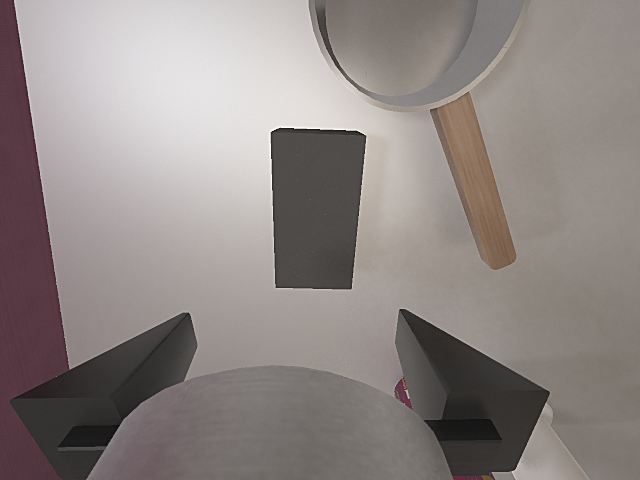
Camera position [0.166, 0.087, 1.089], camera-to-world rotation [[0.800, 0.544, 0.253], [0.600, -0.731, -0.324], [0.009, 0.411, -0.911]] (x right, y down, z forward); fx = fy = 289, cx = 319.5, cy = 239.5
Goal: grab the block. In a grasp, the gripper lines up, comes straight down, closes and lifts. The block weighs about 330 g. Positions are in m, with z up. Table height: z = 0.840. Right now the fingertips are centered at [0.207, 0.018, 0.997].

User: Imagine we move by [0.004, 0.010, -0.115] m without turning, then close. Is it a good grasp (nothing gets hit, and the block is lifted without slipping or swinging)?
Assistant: Yes

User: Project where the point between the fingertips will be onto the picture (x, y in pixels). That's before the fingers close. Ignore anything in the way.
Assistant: [317, 217]
